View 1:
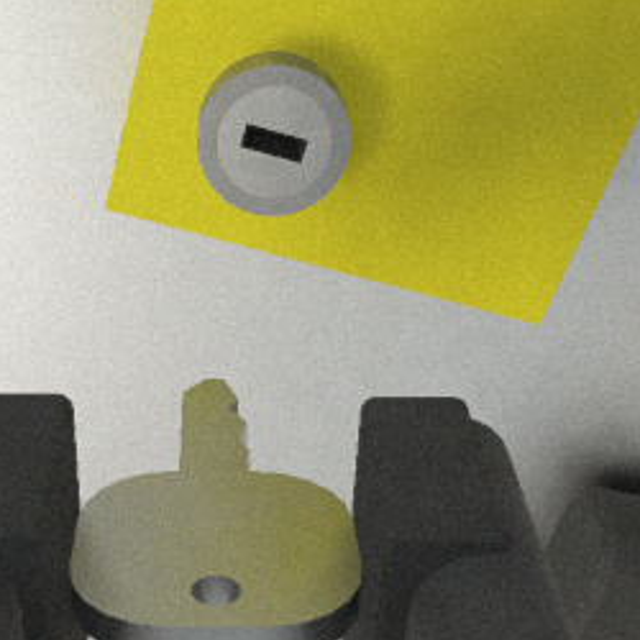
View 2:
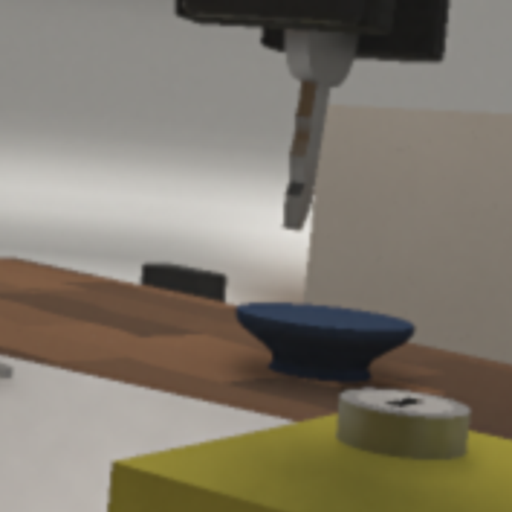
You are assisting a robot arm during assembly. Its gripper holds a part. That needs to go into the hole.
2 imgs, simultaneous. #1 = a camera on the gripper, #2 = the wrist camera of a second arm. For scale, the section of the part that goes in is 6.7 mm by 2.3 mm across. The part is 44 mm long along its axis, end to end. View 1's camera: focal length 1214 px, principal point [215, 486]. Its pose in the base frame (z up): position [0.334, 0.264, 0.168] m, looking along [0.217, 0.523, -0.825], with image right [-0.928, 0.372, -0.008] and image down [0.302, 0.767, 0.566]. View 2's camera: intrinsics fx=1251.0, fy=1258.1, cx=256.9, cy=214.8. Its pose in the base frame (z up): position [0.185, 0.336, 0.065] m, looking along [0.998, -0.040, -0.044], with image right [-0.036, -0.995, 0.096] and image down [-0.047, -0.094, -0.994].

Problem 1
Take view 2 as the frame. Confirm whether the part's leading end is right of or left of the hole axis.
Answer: Left
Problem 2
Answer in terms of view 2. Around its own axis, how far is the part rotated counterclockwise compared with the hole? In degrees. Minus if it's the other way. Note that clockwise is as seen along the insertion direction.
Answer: 15.3
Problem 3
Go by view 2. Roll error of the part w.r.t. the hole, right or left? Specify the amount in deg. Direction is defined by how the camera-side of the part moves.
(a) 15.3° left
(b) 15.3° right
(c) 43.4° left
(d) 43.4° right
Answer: b
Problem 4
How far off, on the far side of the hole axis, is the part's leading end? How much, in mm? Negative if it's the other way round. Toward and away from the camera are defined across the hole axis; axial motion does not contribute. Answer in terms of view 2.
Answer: 11.3
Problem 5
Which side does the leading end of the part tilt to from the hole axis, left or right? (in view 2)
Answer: Left
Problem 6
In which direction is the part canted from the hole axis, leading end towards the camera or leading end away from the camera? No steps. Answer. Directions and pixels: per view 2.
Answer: Away
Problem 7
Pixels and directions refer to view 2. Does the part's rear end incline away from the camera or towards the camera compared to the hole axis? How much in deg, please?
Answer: Towards, 1.6°
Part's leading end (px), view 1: [214, 389]
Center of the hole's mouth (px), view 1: [274, 143]
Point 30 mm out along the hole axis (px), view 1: [284, 254]
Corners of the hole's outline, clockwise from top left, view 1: [246, 122], [308, 140], [300, 163], [239, 146]
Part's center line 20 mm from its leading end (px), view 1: [215, 484]
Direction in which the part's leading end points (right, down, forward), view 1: [0.00, -0.51, 0.86]
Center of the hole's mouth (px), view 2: [405, 402]
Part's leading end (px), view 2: [292, 229]
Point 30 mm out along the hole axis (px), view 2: [428, 171]
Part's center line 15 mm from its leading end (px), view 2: [309, 122]
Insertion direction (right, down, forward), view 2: [-0.10, 0.99, 0.04]
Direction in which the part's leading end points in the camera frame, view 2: [-0.16, 0.98, 0.08]
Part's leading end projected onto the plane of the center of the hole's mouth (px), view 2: [278, 373]
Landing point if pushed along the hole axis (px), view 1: [216, 304]
